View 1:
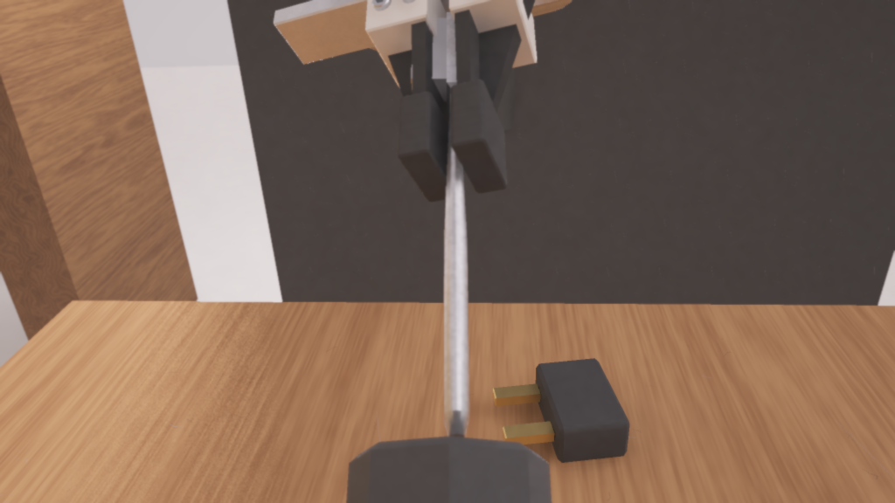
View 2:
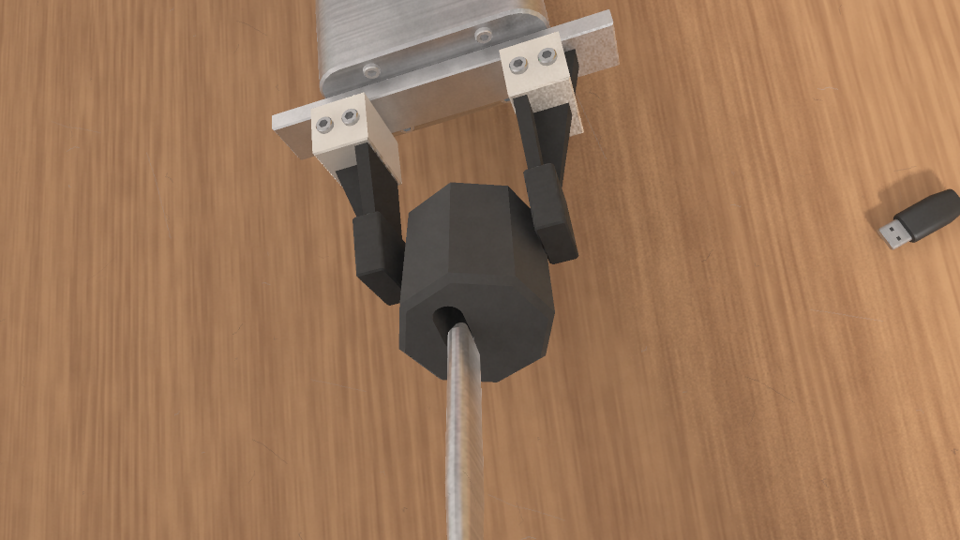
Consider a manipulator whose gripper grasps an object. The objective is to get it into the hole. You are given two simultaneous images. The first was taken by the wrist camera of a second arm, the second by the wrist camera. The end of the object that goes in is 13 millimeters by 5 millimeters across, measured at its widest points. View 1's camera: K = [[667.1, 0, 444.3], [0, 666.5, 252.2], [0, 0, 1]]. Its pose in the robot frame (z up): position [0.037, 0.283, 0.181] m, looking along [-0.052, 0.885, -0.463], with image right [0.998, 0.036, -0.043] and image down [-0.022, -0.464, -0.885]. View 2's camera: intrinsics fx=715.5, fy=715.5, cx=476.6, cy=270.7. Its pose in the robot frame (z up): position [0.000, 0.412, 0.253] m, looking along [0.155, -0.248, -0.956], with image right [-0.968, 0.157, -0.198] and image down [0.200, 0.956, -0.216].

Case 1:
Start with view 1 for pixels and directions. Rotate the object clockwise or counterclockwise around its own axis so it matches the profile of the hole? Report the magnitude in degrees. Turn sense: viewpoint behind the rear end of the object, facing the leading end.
0.0°

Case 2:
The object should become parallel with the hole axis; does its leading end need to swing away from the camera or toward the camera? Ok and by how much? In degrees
0.0°

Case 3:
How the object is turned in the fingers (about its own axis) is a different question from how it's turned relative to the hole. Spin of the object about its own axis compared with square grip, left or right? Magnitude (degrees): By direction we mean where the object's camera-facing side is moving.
18.5° right
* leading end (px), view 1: (456, 438)
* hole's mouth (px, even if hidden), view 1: (470, 451)
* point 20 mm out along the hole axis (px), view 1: (469, 353)
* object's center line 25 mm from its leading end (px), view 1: (455, 320)
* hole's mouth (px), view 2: (453, 328)
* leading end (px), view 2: (464, 333)
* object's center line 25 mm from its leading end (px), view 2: (464, 418)
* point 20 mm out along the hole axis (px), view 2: (452, 393)
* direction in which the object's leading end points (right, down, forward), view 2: [-0.02, -0.66, 0.76]
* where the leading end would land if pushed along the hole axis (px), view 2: (464, 326)
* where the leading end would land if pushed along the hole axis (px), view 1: (456, 451)

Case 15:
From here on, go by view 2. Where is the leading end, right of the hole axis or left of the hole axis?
right

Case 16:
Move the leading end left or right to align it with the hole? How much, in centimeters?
0.3 cm left
